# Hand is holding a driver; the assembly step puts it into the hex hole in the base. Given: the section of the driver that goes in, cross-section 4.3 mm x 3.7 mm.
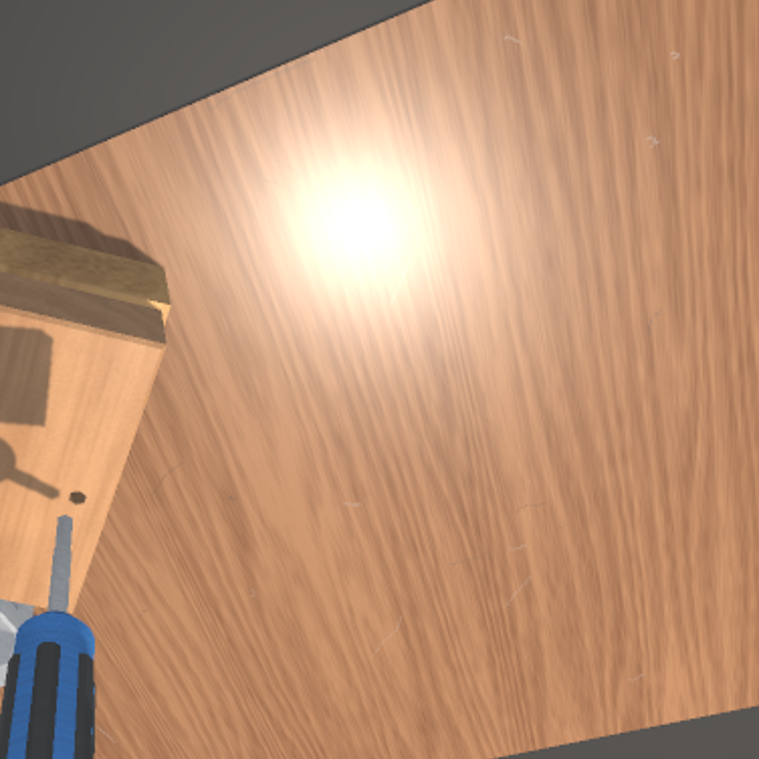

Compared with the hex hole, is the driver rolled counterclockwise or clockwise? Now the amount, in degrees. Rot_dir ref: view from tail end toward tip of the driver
Hard to tell from this view: probably between 21° clockwise and 16° counterclockwise. I'd look again from closer, or from another side.
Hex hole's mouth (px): [77, 498]
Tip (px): [65, 520]
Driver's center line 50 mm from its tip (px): [48, 724]
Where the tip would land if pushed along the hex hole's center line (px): [66, 500]
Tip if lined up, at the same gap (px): [75, 518]
